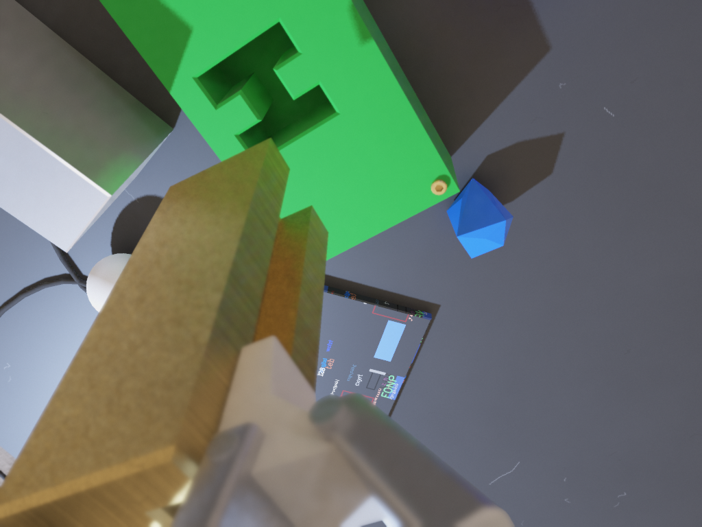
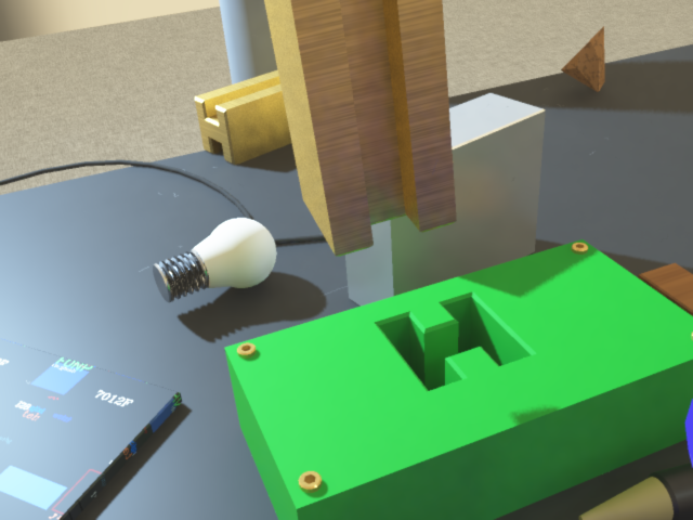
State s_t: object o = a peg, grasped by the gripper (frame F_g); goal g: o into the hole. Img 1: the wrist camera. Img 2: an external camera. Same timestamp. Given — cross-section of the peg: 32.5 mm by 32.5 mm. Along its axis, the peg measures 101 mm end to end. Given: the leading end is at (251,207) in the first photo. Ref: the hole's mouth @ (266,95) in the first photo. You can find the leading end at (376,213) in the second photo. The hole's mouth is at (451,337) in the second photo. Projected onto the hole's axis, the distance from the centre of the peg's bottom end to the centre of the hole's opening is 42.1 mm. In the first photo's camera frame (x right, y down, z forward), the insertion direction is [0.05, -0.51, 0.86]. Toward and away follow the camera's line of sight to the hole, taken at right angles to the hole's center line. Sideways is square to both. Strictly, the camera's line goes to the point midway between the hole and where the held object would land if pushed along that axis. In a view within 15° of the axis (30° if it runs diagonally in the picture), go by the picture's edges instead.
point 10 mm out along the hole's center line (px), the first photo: (261,104)
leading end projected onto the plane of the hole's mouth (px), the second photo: (383,336)
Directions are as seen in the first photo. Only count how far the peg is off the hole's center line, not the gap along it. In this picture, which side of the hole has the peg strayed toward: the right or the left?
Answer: It has strayed toward the right.
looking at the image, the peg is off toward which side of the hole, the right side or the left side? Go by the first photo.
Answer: the right side
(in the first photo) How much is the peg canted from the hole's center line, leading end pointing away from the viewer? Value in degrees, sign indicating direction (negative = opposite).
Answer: -2
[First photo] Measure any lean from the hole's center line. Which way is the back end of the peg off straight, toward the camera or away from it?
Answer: Away from the camera, by 2°.
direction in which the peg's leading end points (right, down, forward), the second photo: [0.14, 0.82, 0.55]
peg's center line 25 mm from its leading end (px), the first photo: (236,256)
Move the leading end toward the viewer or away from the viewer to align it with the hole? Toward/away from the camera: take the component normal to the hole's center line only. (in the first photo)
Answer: toward
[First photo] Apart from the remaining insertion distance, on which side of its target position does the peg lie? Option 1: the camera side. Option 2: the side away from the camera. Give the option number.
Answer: 2
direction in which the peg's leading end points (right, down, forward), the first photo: [0.01, -0.57, 0.82]
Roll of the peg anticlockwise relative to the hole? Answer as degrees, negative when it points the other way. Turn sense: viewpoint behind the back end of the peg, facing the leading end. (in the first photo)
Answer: -5
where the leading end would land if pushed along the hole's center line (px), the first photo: (274,154)
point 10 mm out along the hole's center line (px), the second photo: (452,310)
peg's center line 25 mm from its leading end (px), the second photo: (364,128)
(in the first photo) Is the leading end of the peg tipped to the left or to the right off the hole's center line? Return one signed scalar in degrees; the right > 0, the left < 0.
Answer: -4
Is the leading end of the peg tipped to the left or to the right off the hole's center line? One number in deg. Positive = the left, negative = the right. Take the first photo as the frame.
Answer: 4
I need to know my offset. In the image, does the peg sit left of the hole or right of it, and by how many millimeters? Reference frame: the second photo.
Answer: Left of it, 20.4 mm
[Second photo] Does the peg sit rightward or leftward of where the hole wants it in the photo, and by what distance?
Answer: Leftward, 20.4 mm
